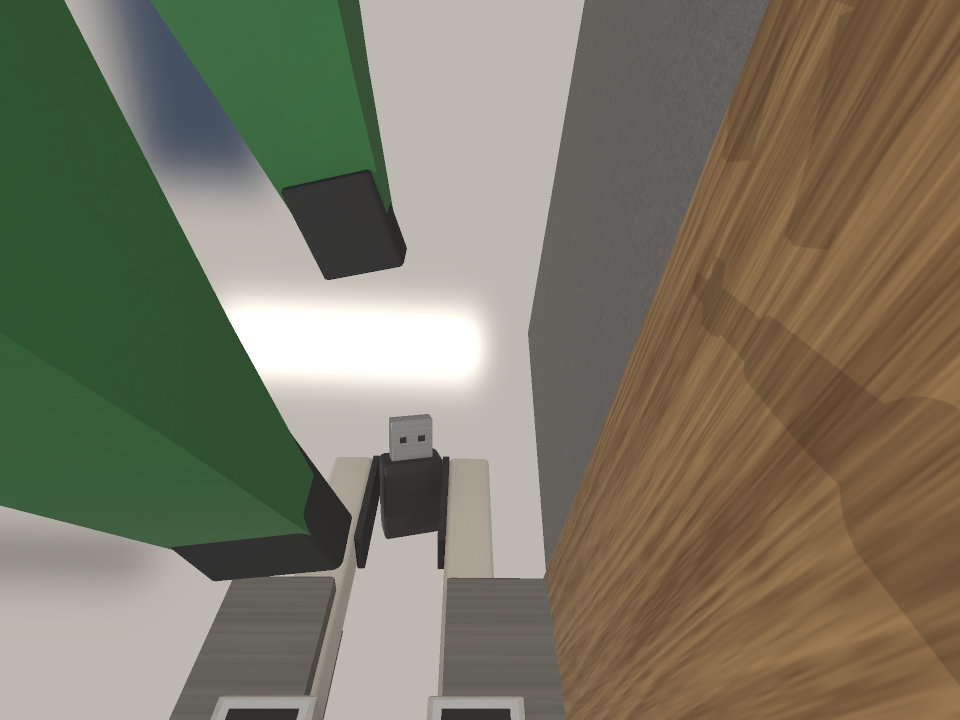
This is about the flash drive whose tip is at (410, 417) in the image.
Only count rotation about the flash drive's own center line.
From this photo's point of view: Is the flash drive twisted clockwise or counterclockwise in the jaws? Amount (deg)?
17.5° counterclockwise

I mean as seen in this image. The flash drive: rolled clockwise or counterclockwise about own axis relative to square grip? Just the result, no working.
Counterclockwise
